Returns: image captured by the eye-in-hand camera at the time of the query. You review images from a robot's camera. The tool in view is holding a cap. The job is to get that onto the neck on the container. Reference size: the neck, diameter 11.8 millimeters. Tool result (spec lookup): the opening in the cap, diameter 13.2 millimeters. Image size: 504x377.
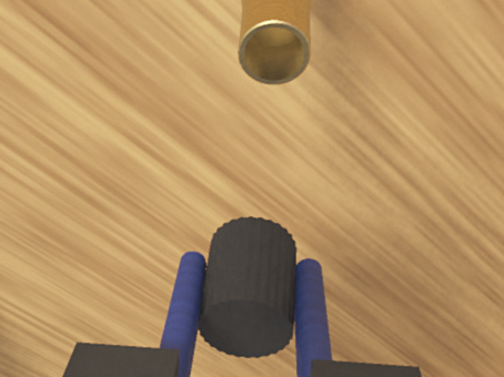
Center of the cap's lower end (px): (253, 247)
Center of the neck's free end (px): (274, 54)
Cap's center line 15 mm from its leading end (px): (247, 305)
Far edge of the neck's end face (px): (272, 85)
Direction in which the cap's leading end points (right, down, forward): [0.12, -0.71, 0.70]
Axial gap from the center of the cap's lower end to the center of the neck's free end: 4 mm
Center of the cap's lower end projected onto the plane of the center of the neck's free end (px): (254, 232)
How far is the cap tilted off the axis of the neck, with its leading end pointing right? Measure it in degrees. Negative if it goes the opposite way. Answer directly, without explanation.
1.7
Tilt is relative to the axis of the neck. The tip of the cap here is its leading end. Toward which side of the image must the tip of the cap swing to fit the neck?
Left
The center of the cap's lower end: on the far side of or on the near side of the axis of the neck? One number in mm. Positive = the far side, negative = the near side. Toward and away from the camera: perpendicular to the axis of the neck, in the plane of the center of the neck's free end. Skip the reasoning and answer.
41
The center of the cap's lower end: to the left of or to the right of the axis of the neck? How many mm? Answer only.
2 mm left
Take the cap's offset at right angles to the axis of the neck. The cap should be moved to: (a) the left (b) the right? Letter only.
b
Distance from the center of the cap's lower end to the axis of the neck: 41 mm
